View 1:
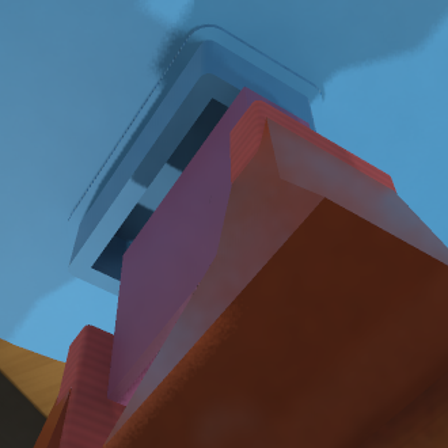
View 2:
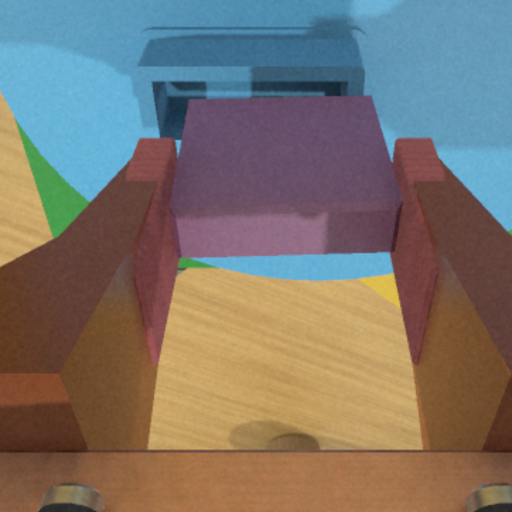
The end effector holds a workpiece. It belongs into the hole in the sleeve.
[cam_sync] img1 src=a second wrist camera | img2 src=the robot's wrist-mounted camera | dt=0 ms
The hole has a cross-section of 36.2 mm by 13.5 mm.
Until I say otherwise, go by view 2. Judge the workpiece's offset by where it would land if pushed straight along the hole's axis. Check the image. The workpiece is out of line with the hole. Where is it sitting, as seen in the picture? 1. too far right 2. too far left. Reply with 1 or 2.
1

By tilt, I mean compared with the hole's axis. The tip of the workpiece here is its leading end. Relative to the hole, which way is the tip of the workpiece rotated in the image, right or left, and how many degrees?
Left, 2 degrees

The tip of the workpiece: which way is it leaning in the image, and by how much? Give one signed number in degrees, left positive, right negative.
2°

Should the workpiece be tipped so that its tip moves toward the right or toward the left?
Its tip should move toward the right.
